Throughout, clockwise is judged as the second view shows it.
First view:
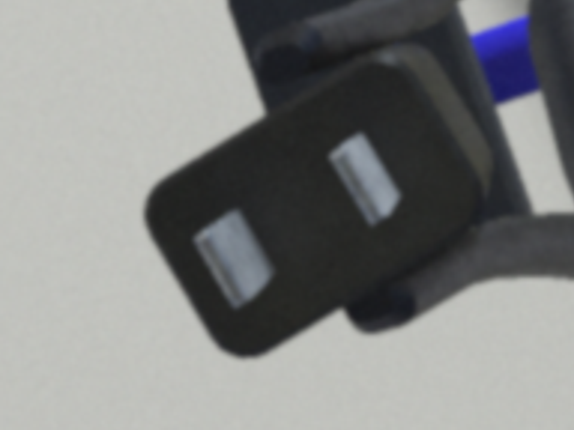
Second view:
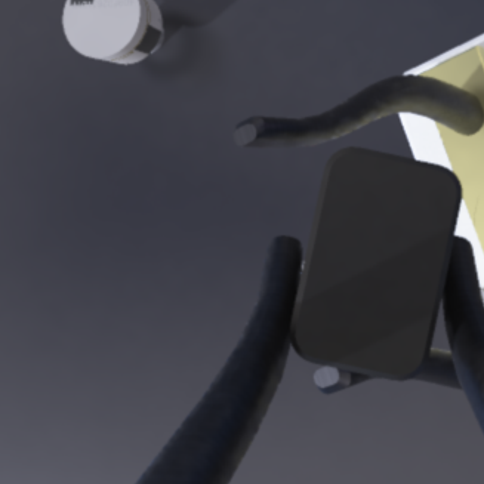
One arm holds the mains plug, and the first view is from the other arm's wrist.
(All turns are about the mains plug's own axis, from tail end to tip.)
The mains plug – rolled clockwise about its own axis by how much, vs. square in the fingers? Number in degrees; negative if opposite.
12

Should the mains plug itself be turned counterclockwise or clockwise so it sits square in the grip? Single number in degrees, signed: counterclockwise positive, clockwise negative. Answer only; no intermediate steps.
12
